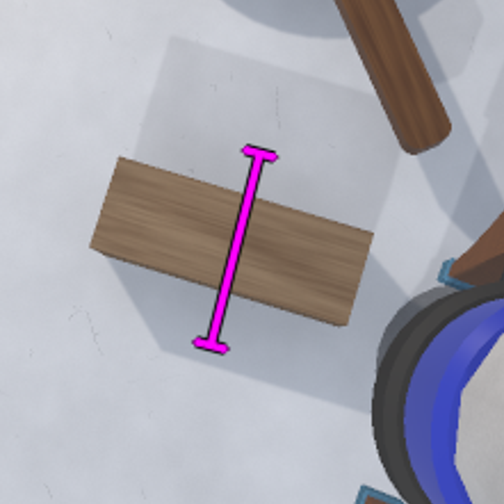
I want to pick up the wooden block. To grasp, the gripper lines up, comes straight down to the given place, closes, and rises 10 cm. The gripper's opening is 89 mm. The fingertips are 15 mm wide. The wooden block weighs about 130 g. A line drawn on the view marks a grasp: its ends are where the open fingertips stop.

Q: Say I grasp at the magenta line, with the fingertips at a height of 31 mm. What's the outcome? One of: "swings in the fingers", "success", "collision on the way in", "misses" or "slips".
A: success
